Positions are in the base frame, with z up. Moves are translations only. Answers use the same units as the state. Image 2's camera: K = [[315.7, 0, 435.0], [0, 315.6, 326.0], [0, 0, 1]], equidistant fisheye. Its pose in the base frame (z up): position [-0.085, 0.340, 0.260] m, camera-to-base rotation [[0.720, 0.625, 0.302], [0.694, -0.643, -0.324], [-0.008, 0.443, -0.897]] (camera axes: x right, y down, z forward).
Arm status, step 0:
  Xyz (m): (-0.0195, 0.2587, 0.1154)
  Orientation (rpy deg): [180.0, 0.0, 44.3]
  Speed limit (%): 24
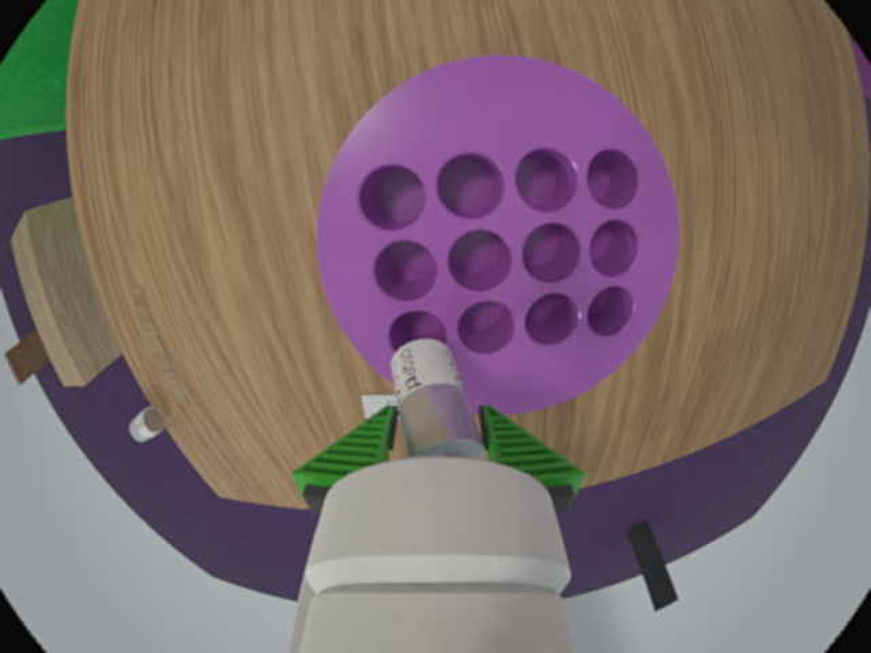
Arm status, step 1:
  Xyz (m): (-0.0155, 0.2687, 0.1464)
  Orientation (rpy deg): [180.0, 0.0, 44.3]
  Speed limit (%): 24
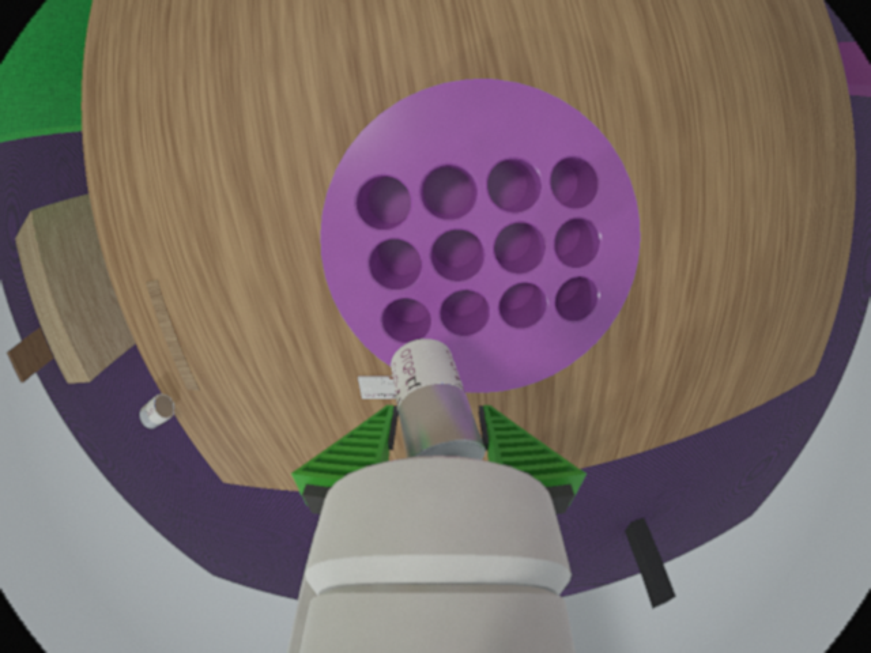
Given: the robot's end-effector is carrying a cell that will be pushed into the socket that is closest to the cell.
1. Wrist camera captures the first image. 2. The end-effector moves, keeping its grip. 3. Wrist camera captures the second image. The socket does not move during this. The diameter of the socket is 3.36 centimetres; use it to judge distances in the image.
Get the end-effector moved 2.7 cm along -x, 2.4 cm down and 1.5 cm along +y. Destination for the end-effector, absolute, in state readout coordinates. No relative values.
(-0.0425, 0.2837, 0.1224)
